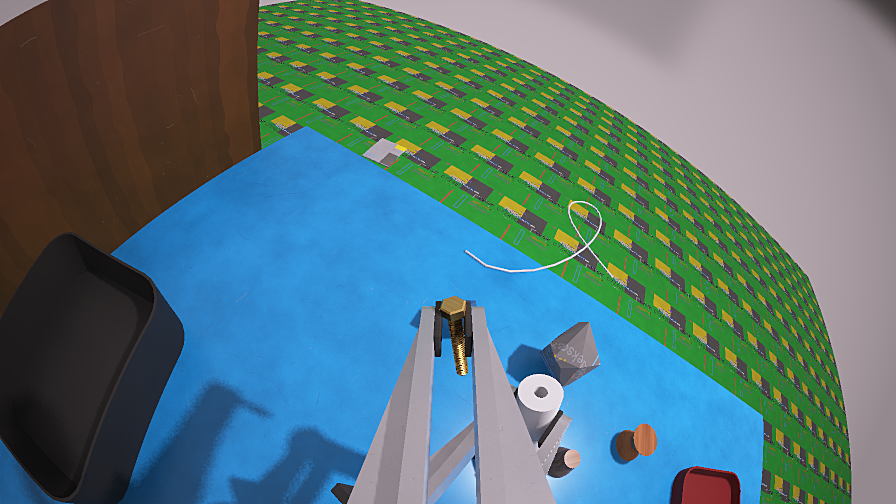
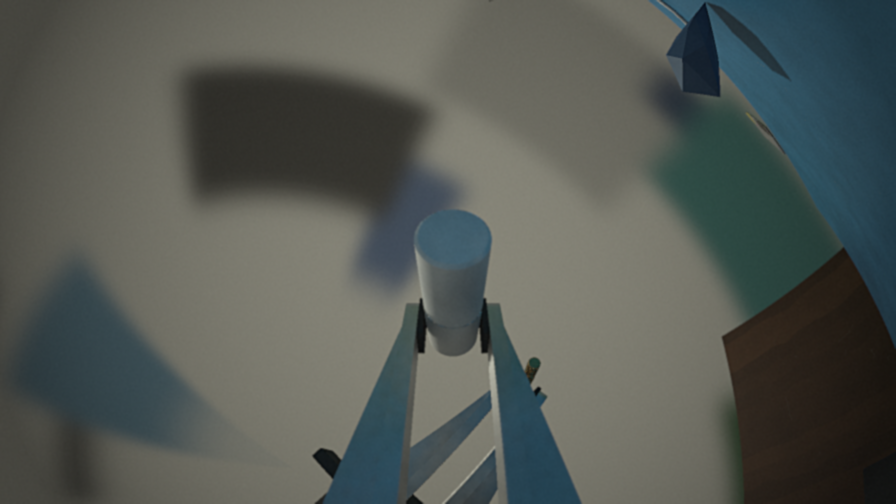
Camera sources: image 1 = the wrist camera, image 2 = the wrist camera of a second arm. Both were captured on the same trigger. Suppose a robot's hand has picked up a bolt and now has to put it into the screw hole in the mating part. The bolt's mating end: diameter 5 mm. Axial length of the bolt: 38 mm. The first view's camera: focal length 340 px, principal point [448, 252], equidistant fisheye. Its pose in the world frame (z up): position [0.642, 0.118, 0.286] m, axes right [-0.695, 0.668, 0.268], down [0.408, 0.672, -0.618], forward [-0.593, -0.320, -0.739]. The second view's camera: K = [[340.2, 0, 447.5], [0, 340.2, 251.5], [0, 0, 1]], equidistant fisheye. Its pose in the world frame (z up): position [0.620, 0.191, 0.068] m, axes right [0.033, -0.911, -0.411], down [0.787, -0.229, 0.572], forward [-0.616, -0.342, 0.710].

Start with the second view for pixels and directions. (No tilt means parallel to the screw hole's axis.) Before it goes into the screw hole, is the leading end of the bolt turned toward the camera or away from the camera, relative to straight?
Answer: away
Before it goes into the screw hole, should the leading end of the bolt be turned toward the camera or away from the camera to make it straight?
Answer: toward
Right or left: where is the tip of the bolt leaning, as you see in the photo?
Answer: left
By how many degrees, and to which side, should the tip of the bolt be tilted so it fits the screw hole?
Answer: 3° to the right
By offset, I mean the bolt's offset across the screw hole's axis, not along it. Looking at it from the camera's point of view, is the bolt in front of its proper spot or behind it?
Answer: front
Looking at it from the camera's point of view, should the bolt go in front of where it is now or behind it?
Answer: behind
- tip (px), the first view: [462, 371]
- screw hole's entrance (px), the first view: [540, 392]
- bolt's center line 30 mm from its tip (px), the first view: [455, 320]
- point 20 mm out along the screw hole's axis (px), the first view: [550, 359]
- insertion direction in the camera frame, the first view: [0.03, 0.85, 0.52]
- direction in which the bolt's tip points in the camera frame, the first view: [0.11, 0.82, 0.57]
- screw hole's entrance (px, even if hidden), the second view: [453, 333]
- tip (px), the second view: [534, 362]
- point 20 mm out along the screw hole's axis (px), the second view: [452, 352]
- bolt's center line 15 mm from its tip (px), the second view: [528, 377]
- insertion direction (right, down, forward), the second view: [-0.01, -0.60, -0.80]
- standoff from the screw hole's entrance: 2 mm
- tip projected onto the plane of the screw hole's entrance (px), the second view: [535, 361]
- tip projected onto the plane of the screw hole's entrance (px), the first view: [462, 373]
